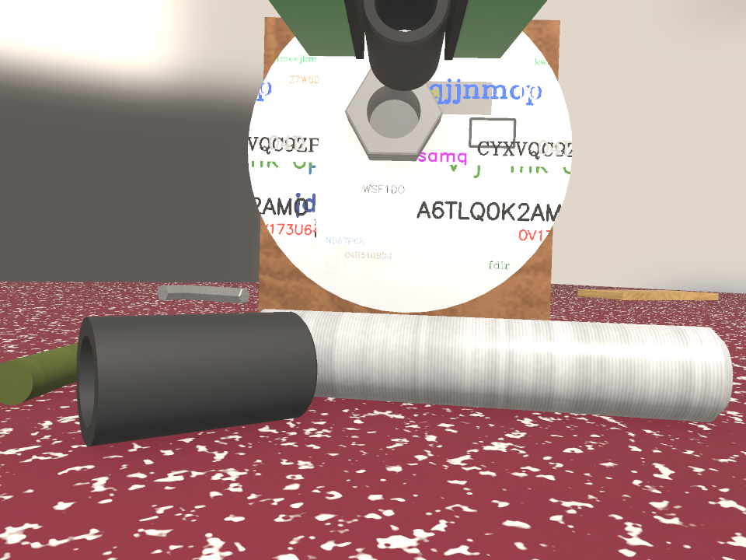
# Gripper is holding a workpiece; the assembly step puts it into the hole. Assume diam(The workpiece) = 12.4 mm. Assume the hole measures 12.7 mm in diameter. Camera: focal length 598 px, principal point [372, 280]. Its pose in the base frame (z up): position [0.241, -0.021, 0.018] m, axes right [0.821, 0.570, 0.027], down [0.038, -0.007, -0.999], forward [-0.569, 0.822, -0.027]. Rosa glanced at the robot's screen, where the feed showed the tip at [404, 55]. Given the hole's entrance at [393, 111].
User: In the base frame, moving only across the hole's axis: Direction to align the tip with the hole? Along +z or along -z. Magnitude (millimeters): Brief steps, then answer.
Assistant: Move right ≈ -2.1 mm, along [0.84, 0.53, 0.03]
Move toward the bottom of the picture ≈ 0.5 mm, along [0.02, 0.01, -1.00]
z: -2.1 × 0.03 + 0.5 × -1.0 = -0.6 mm
Answer: 0.6 mm -z

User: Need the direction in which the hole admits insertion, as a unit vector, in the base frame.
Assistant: [-0.54, 0.84, 0.00]

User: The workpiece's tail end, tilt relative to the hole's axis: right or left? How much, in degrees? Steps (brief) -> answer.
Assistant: Tip at [404, 55]
20 mm back along its center line: [405, 5]
If it were straight, that would be at [405, 5]
The difference has a component of 0.0 px right
At about 7.11 px/mm, that's 0.0 / 7.11 = 0.0 mm
Its tail end leans asin(0.0 / 20) = 0° that way
Answer: 0 degrees

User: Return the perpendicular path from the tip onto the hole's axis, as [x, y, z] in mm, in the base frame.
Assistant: [-1.8, -1.1, -0.6]

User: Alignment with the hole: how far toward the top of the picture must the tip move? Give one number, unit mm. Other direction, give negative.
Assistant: -0.5

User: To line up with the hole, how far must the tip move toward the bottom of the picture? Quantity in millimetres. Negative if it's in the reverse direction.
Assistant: +0.5

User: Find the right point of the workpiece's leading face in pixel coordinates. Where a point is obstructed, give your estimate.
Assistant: [439, 54]

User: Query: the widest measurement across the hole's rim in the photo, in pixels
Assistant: 55

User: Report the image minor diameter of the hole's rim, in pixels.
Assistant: 53

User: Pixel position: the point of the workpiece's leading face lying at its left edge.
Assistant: [368, 55]

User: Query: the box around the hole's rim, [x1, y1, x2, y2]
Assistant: [366, 84, 420, 138]

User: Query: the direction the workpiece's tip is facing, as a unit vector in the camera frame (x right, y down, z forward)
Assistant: [0.04, -0.03, 1.00]

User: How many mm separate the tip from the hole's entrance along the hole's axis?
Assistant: Unclear from nearly end-on: probably 27 to 43 mm. A side view would settle it.

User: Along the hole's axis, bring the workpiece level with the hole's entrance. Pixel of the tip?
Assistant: [402, 109]
